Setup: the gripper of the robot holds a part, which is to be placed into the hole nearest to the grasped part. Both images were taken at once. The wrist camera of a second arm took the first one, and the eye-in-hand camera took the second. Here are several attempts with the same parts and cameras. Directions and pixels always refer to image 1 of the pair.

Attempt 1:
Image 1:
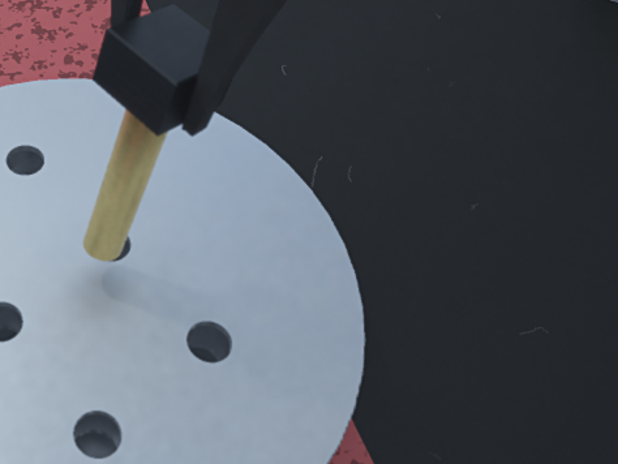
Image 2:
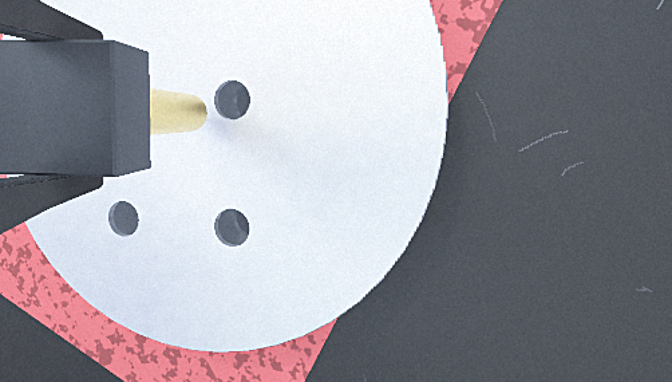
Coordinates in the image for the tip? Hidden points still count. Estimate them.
(101, 248)

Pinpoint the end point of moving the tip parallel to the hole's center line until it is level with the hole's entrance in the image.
(98, 268)

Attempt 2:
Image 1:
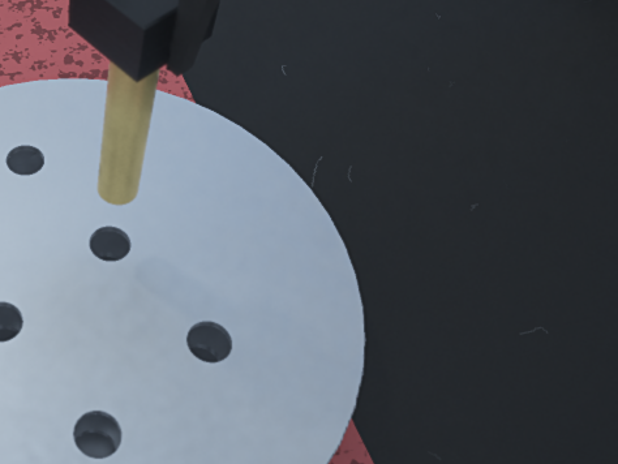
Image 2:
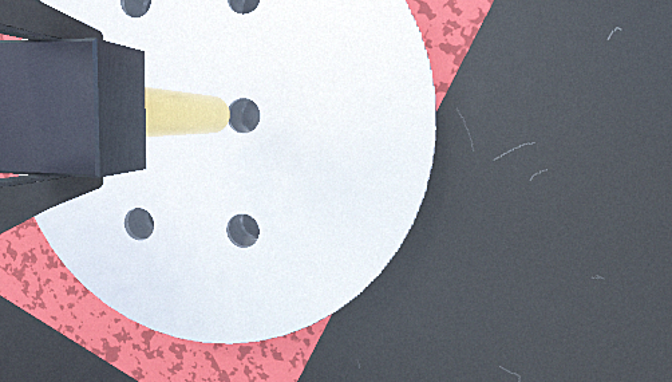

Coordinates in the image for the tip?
(117, 191)

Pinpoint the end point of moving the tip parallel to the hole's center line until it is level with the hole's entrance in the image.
(110, 243)

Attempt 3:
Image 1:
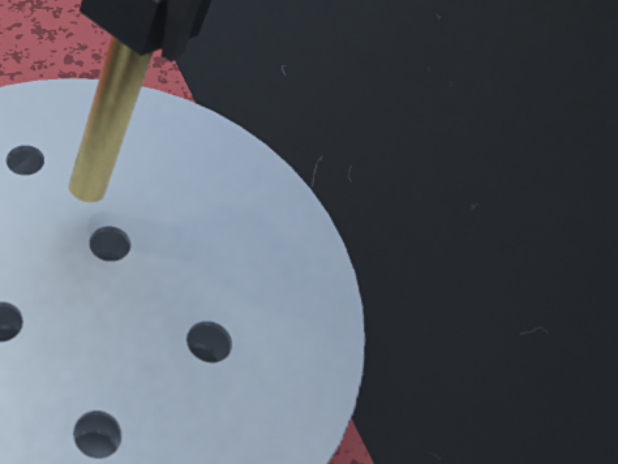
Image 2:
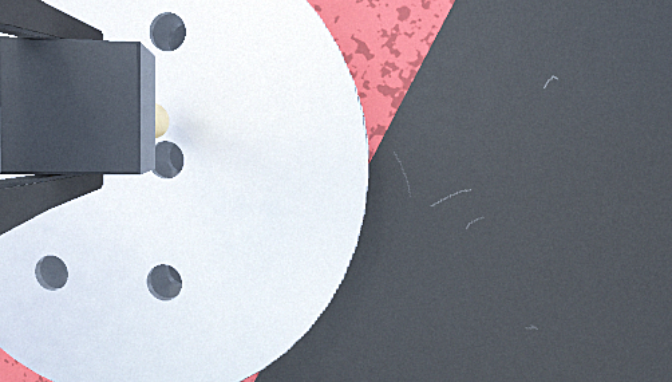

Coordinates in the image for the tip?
(85, 193)

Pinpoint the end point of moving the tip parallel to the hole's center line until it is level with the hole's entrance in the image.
(83, 215)

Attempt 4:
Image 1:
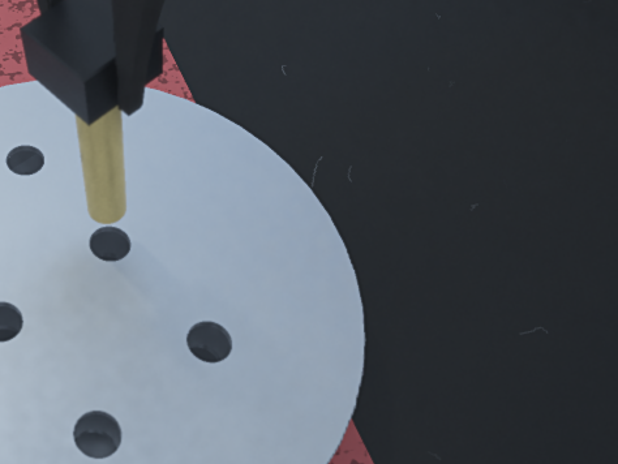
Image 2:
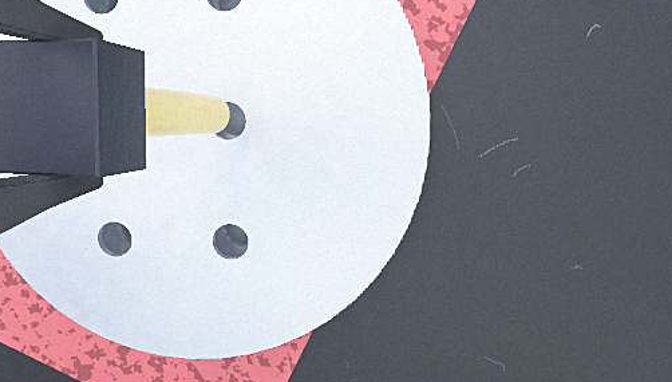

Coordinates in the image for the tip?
(107, 210)

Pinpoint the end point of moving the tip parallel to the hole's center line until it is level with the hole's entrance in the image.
(103, 238)

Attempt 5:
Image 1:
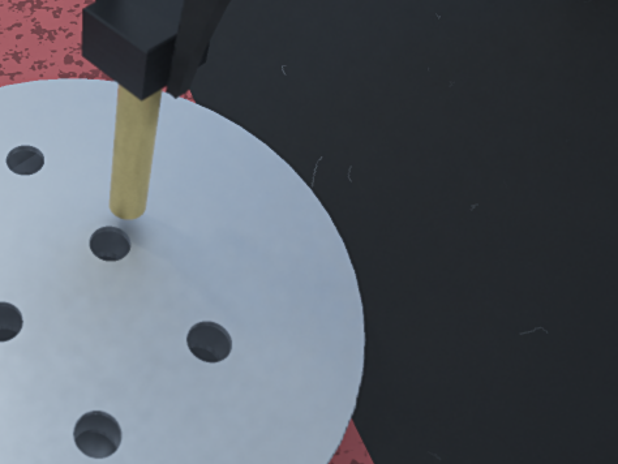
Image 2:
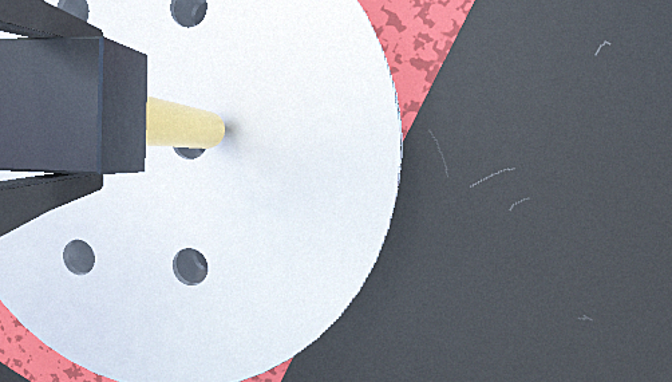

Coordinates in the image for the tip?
(127, 208)

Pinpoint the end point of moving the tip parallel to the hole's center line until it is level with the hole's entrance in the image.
(125, 220)

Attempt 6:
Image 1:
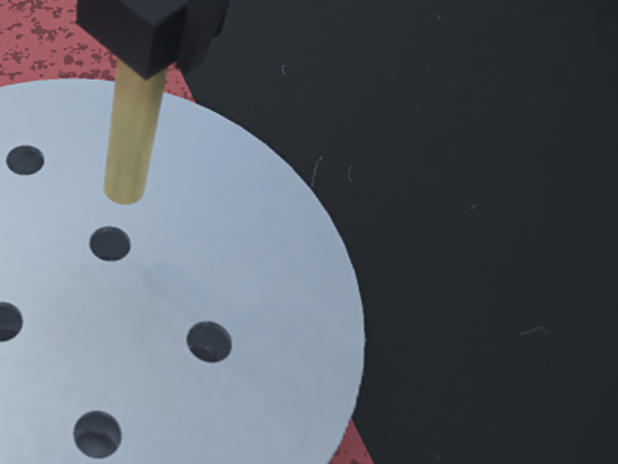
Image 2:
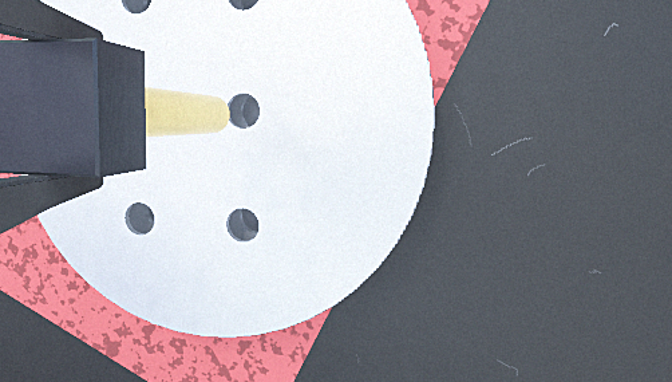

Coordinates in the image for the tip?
(123, 191)

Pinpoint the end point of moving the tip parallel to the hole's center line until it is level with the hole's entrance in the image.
(115, 246)
